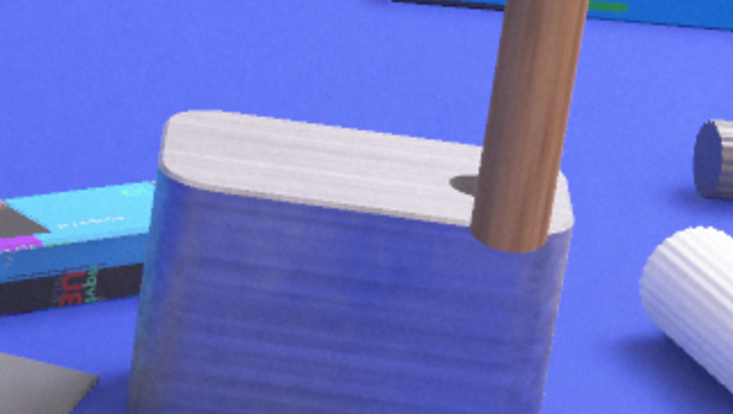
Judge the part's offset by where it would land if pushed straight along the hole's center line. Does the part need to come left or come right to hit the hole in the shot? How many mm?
Left, 3.3 mm
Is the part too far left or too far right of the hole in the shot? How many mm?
Right, 3.3 mm
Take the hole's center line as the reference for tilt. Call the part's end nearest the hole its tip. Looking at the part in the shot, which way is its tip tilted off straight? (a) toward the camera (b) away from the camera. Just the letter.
b
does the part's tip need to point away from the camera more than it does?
no
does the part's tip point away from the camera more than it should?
yes
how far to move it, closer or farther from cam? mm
farther, 28.5 mm
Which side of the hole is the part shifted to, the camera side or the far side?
The camera side, 28.5 mm.
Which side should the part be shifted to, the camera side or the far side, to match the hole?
The far side, 28.5 mm.
